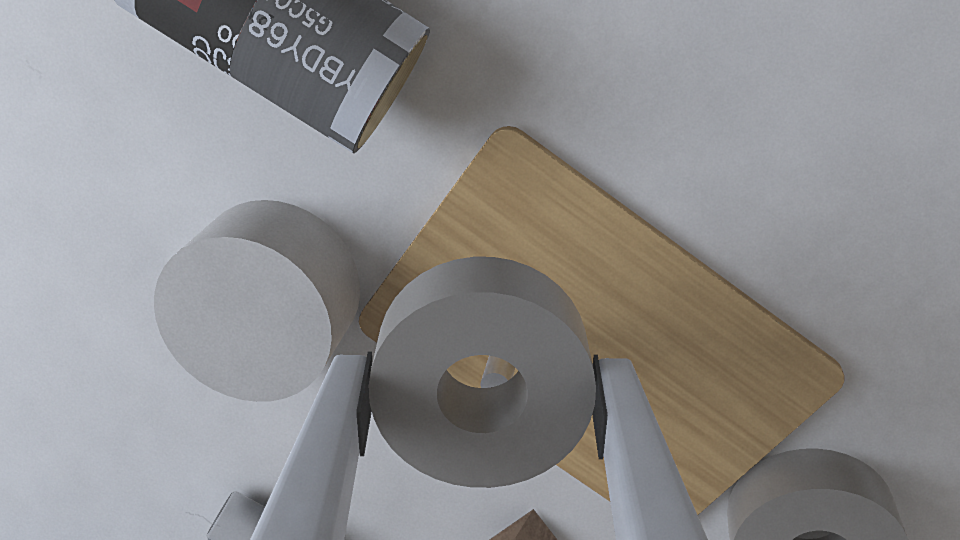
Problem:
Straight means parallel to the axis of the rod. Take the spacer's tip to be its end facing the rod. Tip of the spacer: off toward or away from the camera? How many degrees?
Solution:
Away, 4°
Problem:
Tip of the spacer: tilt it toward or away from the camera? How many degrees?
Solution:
Toward, 4°
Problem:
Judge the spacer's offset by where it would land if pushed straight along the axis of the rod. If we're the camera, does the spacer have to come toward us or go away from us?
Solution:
away from us
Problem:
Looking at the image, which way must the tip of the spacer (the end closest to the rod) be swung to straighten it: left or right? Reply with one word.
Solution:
right
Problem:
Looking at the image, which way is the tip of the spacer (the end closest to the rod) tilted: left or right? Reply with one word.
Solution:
left
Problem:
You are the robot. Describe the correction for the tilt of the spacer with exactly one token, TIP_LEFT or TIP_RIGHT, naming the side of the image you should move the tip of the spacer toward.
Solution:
TIP_RIGHT
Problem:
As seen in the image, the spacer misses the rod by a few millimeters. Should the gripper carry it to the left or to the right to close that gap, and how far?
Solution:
To the right, 4.9 mm
